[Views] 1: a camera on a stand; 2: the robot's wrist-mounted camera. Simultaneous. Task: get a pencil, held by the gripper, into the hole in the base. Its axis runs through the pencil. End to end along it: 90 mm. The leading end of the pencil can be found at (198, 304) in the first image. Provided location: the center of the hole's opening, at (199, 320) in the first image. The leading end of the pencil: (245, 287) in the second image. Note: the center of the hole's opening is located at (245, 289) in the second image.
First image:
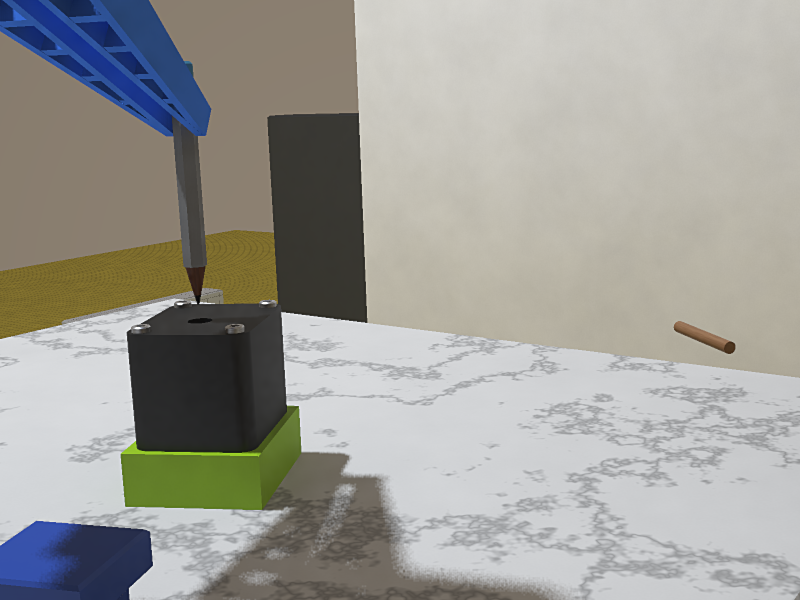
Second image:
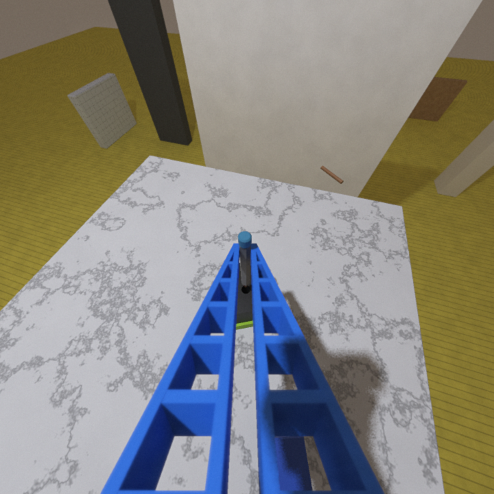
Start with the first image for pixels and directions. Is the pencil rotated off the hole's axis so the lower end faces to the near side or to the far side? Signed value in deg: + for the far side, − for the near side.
0
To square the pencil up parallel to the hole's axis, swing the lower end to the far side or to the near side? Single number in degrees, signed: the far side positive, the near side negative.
0
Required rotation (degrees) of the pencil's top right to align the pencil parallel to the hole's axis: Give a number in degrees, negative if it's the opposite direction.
0
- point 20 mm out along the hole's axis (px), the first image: (196, 269)
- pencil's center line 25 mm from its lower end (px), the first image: (193, 239)
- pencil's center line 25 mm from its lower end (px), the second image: (245, 277)
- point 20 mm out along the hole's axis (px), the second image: (245, 282)
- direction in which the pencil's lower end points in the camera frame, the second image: [0.00, 0.53, 0.85]
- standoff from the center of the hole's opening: 6.4 mm
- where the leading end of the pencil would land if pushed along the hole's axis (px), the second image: (245, 289)
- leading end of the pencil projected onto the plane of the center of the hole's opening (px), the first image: (199, 320)
